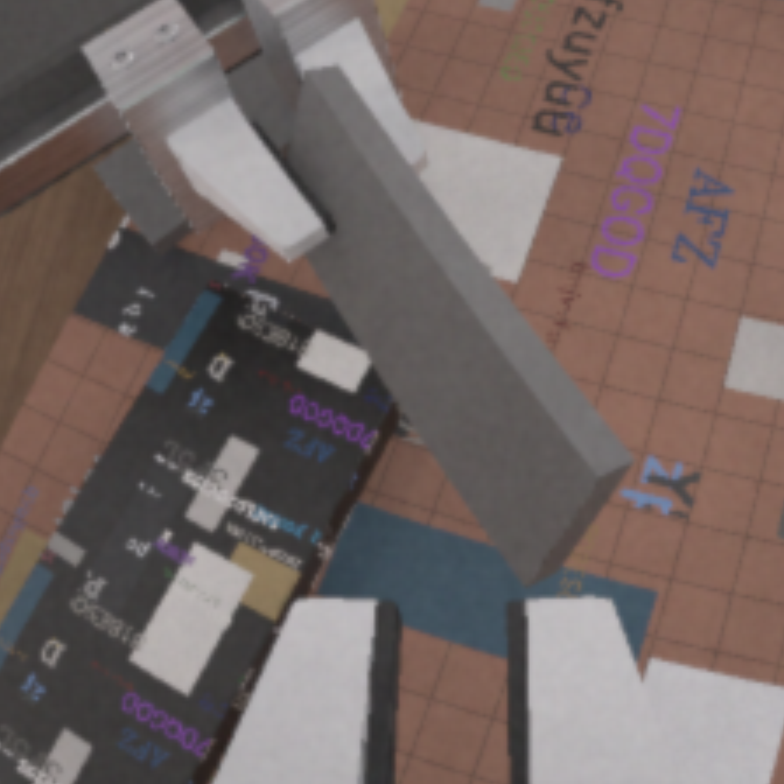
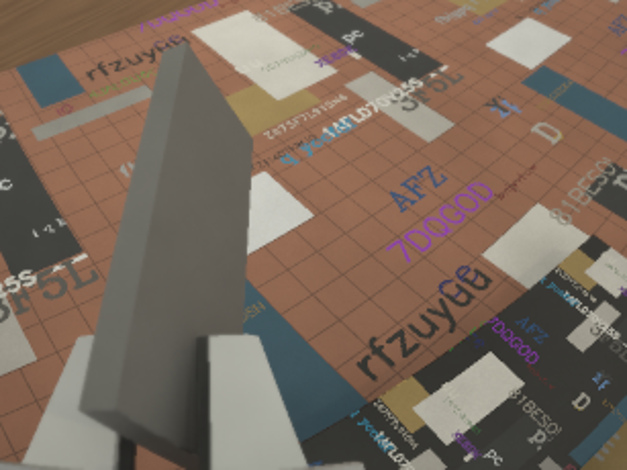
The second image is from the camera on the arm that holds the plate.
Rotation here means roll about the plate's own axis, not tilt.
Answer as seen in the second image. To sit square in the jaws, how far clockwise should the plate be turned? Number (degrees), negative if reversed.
26

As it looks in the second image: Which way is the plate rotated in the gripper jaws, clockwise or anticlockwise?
anticlockwise
